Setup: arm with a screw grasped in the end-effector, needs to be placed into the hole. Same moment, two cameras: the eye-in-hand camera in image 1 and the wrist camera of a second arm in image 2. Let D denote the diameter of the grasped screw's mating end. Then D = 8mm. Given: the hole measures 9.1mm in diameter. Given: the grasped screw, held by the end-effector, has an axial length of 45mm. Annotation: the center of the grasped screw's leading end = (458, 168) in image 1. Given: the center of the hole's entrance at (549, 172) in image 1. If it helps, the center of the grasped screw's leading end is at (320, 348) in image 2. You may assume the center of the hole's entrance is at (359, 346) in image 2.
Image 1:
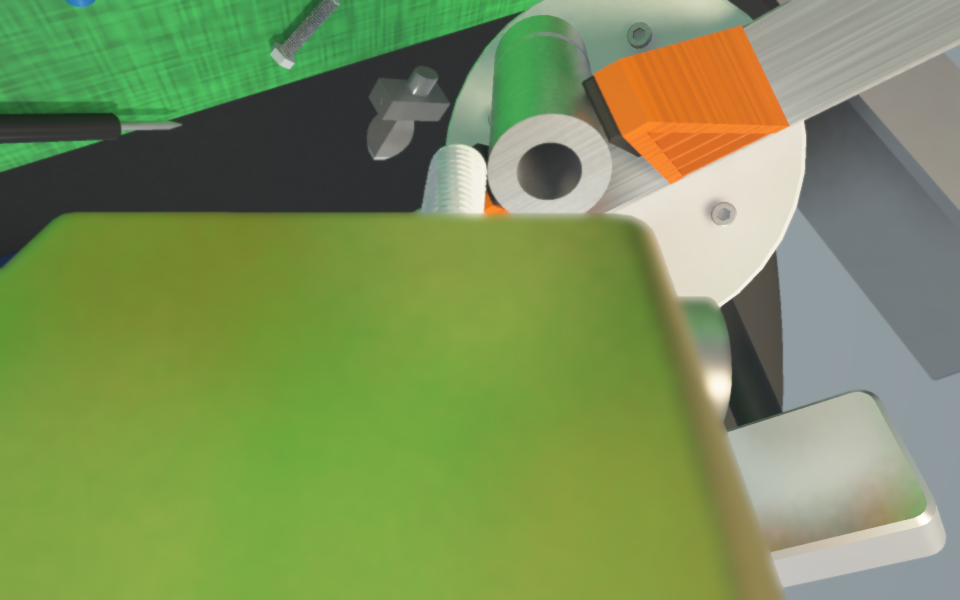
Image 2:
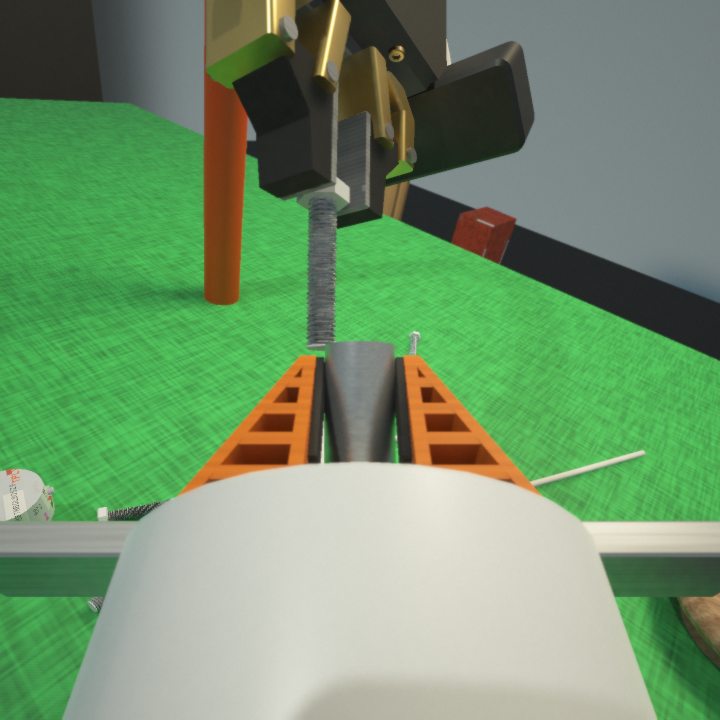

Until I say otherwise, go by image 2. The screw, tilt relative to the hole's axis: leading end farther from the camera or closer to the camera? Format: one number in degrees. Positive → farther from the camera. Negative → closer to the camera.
0
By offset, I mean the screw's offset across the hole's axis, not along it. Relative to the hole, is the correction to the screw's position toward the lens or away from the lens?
Toward the lens
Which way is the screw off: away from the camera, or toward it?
away
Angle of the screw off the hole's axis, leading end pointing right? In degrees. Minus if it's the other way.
0
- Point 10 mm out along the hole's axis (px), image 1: (552, 212)
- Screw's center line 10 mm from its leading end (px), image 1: (453, 207)
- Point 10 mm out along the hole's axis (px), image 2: (359, 306)
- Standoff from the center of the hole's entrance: 0.03 cm
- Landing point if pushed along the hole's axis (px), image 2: (320, 350)
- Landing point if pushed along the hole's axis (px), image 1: (458, 167)
